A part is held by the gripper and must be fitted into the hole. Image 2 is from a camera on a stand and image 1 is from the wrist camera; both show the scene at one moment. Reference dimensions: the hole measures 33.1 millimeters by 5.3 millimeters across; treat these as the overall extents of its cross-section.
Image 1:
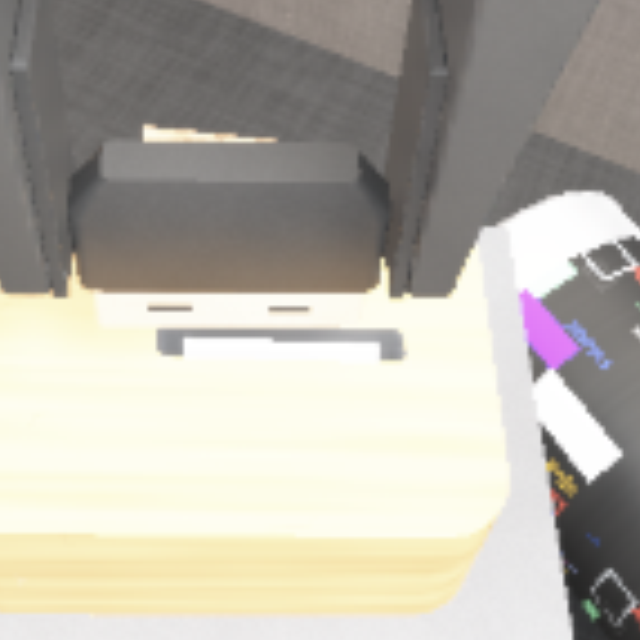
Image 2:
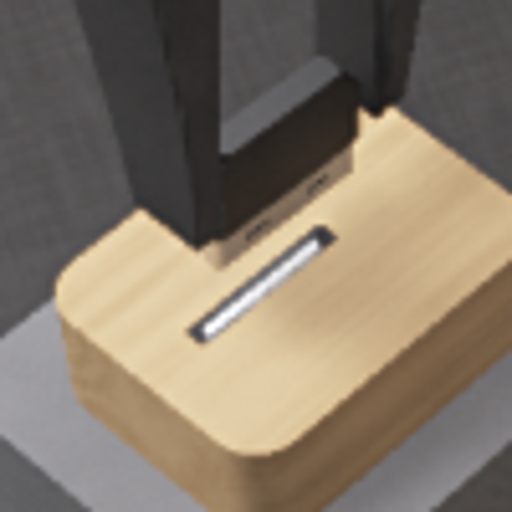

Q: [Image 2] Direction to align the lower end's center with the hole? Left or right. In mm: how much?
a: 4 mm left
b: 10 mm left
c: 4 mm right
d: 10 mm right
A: a

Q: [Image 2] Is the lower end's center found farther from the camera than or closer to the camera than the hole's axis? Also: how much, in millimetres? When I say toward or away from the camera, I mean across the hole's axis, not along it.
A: Farther, 7 mm

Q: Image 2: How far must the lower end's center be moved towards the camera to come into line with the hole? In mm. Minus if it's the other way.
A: 7

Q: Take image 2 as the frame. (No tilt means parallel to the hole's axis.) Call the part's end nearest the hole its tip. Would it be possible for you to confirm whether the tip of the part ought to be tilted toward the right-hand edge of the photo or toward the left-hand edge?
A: It ought to be tilted toward the right-hand edge.

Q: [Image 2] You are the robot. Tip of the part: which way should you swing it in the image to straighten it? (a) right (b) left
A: a

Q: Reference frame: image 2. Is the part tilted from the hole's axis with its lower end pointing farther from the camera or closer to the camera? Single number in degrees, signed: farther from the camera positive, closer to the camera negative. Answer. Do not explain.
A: -1.4

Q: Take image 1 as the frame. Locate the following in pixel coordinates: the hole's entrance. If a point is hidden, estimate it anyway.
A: [282, 342]

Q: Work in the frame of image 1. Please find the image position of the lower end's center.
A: [229, 312]

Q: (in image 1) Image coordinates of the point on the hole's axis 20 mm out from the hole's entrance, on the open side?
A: [296, 253]

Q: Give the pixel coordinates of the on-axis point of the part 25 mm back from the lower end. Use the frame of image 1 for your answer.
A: [230, 182]

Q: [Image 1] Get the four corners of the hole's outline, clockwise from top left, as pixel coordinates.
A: [157, 322], [404, 329], [407, 362], [155, 356]

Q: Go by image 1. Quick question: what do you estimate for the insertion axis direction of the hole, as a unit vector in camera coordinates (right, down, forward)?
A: [-0.11, 0.58, 0.81]

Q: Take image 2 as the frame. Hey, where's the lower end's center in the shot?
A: [279, 214]

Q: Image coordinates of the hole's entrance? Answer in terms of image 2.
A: [262, 284]

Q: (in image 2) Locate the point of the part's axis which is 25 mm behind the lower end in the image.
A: [274, 118]

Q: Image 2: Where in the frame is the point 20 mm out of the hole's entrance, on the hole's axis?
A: [253, 212]

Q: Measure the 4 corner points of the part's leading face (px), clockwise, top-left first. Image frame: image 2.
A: [200, 258], [336, 156], [356, 171], [219, 274]

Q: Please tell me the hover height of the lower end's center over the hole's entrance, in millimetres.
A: 10 mm

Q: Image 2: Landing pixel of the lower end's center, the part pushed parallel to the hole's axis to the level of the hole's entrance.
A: [283, 251]

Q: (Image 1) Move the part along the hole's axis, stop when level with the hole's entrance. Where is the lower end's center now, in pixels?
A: [225, 356]

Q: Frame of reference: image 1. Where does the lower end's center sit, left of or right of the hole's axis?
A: Left
